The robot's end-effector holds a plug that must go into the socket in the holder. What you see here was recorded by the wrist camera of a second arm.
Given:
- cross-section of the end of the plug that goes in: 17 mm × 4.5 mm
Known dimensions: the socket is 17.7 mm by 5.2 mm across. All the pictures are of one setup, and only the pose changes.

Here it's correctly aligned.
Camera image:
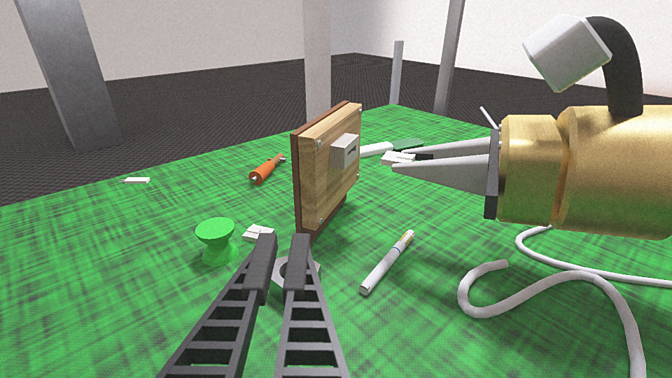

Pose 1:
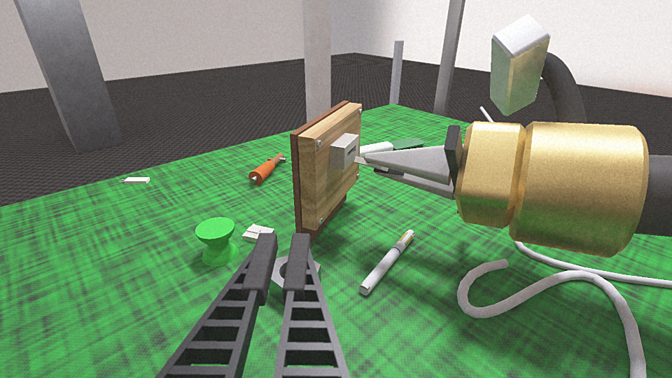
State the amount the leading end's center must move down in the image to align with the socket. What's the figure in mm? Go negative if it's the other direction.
-5.6

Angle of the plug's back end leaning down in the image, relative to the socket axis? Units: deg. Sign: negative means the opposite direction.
3
